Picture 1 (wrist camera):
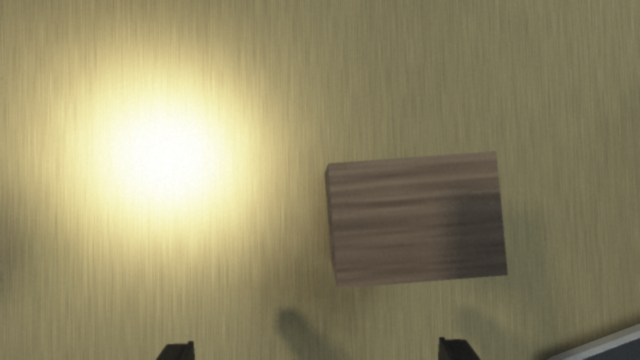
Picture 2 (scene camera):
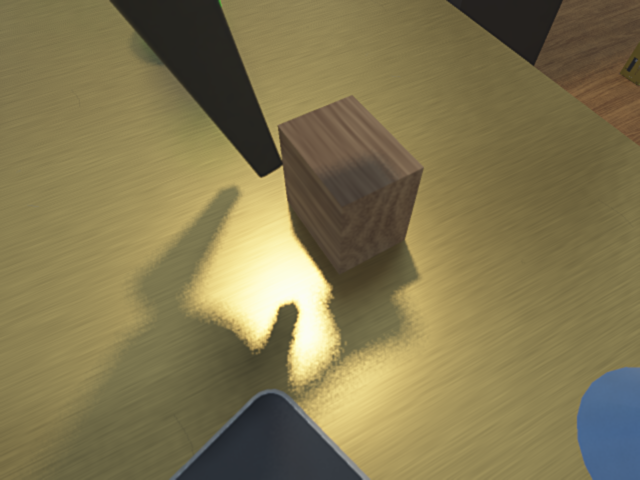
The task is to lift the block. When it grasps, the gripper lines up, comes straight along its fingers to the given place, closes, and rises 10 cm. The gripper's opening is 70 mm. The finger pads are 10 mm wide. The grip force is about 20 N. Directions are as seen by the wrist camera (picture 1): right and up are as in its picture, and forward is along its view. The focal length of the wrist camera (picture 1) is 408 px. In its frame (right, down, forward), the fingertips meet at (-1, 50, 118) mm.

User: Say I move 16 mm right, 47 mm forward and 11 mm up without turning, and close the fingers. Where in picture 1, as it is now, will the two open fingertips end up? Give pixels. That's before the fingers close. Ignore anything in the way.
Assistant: (269, 279) and (443, 276)

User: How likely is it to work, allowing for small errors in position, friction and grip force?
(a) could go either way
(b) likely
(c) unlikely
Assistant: c

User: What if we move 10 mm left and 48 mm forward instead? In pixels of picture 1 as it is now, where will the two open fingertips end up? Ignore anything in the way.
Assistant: (207, 304) and (379, 302)

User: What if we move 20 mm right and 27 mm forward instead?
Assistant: (274, 323) and (472, 320)
